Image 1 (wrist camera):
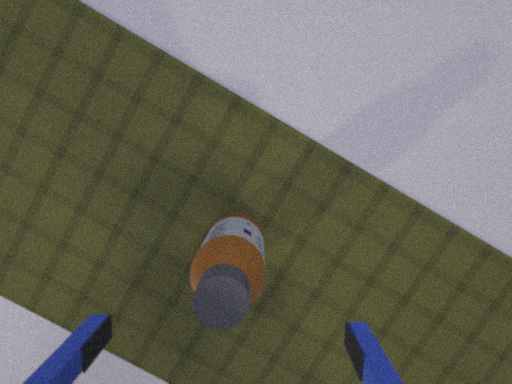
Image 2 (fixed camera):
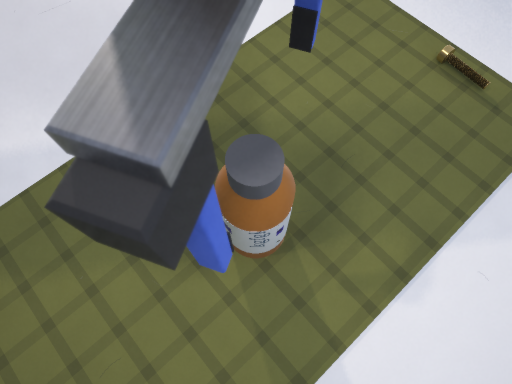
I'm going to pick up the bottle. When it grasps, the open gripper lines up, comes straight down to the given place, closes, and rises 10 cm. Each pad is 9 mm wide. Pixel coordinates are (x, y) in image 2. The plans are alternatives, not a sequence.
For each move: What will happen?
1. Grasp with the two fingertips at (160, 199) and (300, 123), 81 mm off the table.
It slips out as the fingers close.
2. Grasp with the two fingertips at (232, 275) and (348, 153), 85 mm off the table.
The fingers miss it, and close on air.
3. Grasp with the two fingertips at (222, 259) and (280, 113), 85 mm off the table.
It's held firmly, and lifts cleanly.
